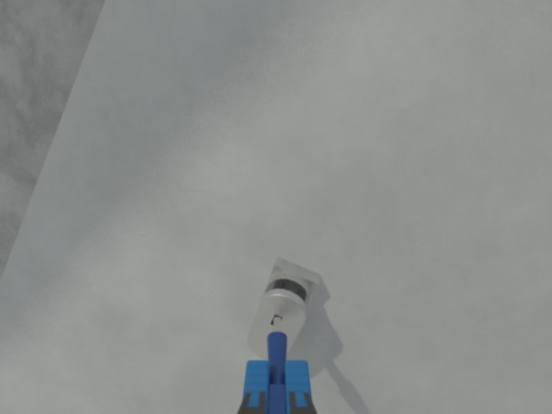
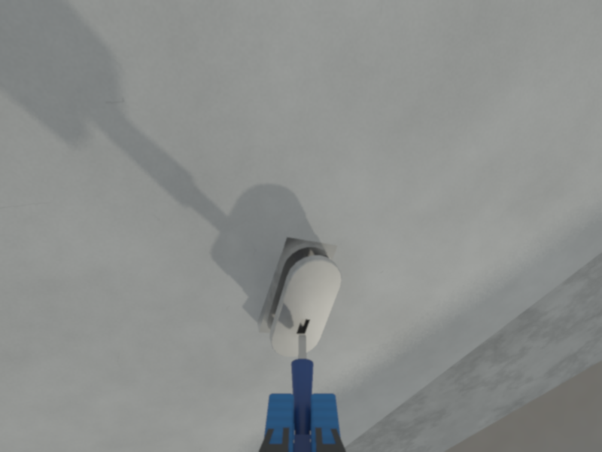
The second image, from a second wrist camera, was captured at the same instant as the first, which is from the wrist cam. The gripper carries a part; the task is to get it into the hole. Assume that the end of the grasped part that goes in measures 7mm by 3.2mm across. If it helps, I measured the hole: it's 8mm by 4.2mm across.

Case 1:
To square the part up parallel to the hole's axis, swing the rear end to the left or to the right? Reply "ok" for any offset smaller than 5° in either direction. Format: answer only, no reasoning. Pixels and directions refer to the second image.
Right
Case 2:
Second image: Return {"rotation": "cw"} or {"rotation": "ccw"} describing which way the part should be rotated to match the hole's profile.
{"rotation": "cw"}
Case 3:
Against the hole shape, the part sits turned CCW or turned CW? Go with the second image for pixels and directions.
CCW
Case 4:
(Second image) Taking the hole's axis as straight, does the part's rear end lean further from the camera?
Yes
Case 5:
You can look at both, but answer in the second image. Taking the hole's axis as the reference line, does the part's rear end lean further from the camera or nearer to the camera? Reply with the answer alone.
Further
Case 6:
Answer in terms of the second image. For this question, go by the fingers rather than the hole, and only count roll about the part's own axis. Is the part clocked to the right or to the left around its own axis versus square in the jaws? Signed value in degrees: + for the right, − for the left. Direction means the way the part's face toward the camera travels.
0.0
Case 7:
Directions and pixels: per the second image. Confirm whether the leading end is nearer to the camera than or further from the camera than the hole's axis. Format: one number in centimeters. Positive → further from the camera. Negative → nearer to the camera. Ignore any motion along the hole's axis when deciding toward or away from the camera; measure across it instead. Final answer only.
0.3
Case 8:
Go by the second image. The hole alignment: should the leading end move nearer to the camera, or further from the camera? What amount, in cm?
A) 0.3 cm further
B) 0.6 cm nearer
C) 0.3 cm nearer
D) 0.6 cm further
C
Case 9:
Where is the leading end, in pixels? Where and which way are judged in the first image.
x=277, y=322
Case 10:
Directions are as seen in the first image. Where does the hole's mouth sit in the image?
x=276, y=320
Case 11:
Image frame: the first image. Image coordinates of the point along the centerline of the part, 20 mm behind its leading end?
x=277, y=359
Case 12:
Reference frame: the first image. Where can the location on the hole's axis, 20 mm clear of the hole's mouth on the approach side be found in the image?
x=263, y=359
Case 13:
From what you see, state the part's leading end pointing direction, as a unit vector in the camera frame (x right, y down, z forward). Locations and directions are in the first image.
[0.00, -0.23, 0.97]
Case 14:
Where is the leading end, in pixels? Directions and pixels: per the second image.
x=302, y=339
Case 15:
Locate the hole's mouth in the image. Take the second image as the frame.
x=303, y=326
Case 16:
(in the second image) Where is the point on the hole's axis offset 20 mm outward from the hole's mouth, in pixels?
x=317, y=366
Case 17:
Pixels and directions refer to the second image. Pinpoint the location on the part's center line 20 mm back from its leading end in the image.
x=302, y=390
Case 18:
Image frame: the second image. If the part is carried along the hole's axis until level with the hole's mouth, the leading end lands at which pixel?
x=300, y=332
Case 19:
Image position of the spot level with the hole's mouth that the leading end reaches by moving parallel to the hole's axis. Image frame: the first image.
x=279, y=316
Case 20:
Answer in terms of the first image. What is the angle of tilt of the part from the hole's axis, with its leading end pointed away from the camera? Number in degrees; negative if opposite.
13.1
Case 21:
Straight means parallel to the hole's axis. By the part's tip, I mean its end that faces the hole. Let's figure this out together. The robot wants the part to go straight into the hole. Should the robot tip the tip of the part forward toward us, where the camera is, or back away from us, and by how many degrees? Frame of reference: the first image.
Forward toward us, 13.1 degrees.
